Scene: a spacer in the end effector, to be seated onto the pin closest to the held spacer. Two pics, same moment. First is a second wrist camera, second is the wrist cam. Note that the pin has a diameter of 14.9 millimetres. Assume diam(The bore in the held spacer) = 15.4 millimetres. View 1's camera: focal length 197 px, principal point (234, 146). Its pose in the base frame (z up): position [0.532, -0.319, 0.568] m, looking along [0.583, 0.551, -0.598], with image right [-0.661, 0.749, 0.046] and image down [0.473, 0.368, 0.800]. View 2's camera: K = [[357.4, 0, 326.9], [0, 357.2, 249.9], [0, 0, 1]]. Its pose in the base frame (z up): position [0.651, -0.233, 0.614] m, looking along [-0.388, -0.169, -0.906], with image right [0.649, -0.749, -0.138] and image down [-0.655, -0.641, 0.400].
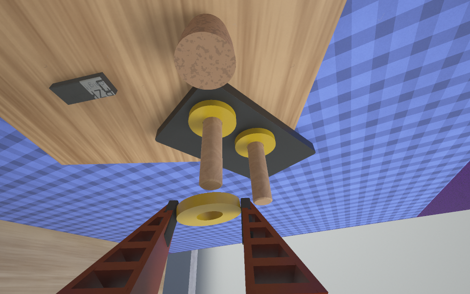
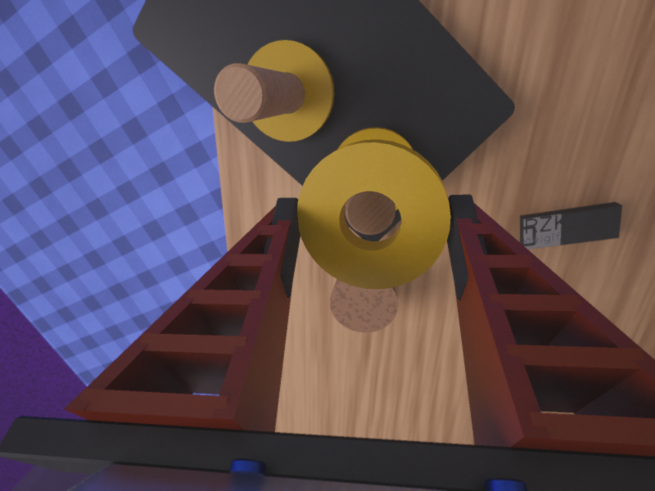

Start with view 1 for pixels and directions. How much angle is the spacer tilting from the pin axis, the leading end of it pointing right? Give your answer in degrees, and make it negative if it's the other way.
-6.3

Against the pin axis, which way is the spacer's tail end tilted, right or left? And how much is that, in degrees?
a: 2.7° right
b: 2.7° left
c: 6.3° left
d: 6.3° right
d

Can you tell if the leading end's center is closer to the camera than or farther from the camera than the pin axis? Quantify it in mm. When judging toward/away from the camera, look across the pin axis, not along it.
3.3 mm farther
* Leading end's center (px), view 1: (209, 205)
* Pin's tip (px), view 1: (210, 185)
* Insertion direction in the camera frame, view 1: [-0.05, -0.80, 0.60]
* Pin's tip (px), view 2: (369, 212)
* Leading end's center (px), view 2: (373, 214)
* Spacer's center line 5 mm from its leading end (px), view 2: (370, 220)
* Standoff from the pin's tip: 11.4 mm
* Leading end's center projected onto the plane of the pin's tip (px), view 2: (374, 202)
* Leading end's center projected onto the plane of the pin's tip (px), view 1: (209, 188)

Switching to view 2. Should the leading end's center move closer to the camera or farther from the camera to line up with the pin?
Farther

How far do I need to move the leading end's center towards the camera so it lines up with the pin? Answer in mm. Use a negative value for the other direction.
-3.2

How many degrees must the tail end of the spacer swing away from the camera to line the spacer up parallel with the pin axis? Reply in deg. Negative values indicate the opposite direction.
0.0
